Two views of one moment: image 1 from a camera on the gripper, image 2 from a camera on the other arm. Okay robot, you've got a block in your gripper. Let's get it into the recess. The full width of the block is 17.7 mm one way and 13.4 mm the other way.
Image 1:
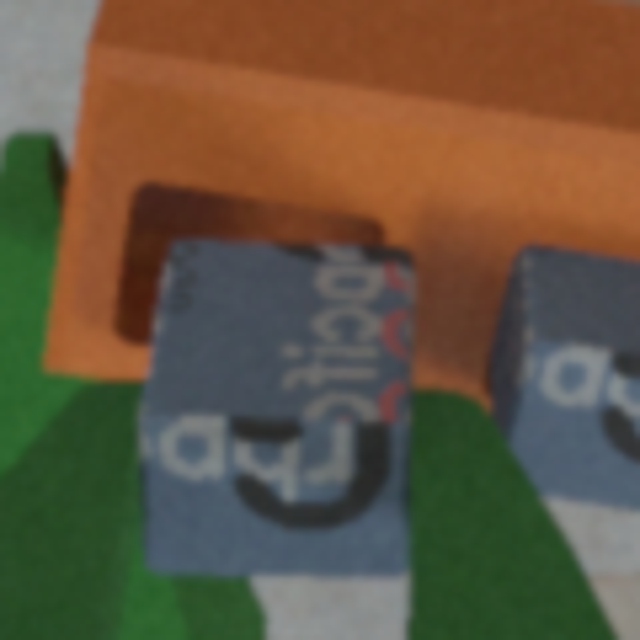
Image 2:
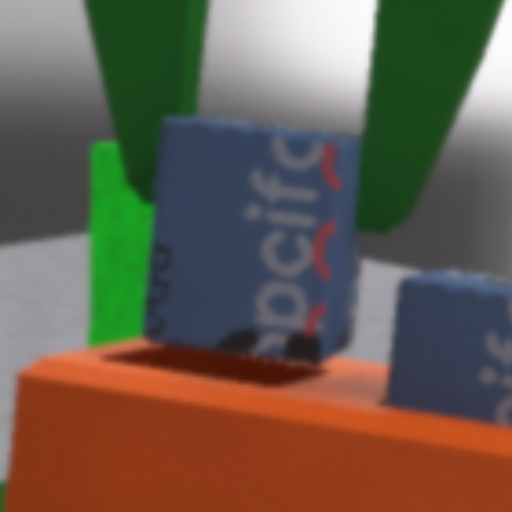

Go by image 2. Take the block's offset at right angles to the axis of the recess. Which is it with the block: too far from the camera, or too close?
Too close to the camera, 1.9 mm.
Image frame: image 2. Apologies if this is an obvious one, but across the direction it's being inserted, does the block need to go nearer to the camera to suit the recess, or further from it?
further
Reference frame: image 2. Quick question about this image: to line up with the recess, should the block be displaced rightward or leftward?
It should be displaced leftward.
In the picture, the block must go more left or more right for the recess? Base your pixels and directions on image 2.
More left
